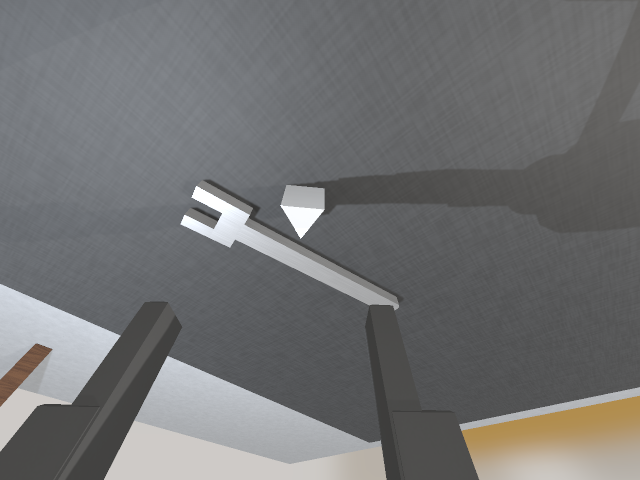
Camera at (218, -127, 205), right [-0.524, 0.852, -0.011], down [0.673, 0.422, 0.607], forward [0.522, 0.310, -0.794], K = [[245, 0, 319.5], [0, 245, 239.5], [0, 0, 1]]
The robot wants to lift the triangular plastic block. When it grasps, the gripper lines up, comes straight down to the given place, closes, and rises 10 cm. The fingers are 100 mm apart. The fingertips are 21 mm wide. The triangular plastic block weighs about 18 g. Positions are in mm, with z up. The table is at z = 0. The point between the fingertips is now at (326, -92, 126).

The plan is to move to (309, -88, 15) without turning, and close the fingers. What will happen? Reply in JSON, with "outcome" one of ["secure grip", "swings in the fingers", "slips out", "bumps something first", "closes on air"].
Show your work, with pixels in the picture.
Open fingertips: (247, 195) and (364, 196)
Their height above the table: 15 mm
Way in: clear.
The fingers overlap it by 22 mm from their tips.
Width at the pads: 33 mm
Once gripped, the pads press on it head-on.
Weight: about 18 g
Center of mass: (303, 206), 7 mm horizontally from the middle of where it's gripped
The pads can hold that.
Answer: {"outcome": "secure grip"}

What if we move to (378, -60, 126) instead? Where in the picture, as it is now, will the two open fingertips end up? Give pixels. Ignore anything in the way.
(208, 367) and (355, 370)

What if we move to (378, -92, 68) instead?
(196, 286) and (317, 287)

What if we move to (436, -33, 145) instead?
(213, 431) and (341, 433)

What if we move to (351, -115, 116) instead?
(135, 308) and (305, 310)
